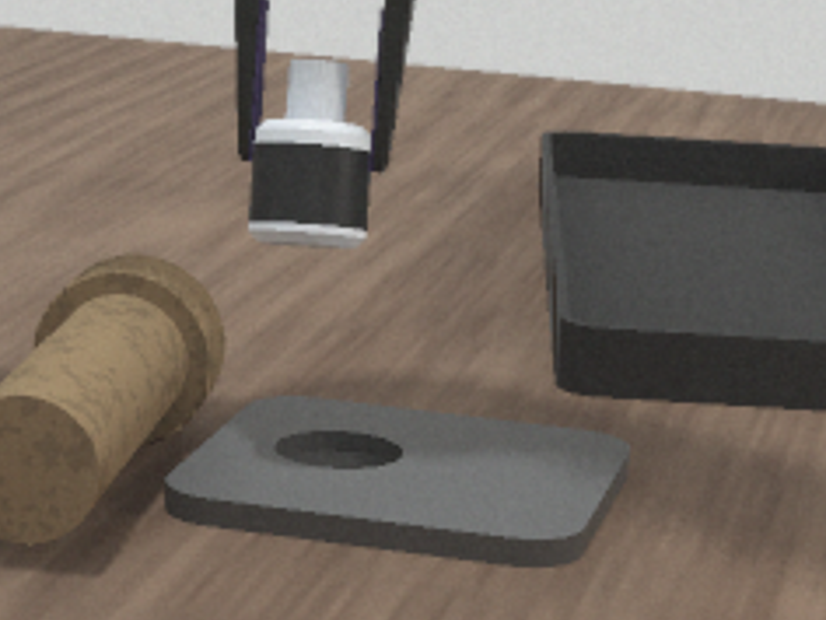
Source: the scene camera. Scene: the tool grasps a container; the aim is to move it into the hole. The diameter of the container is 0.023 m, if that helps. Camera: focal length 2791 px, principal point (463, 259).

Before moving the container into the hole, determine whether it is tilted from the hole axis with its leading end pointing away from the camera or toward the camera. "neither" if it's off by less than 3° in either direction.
Toward

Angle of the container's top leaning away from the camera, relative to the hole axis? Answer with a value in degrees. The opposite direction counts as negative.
15.4

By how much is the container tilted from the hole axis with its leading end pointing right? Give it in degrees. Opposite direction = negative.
-1.3

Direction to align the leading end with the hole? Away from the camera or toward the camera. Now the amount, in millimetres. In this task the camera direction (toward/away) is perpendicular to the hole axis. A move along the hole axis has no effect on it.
Unclear from this view: somewhere between 3 mm away and 14 mm away. A closer look or another angle would help.

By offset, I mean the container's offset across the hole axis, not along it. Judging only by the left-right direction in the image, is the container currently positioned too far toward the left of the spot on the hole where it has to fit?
Yes
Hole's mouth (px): (338, 449)
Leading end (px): (305, 245)
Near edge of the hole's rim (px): (337, 468)
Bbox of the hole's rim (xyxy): [274, 430, 402, 468]
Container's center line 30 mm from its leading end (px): (317, 91)
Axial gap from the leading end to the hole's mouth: 42 mm
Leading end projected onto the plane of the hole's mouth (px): (295, 454)
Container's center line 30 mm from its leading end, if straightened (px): (313, 92)
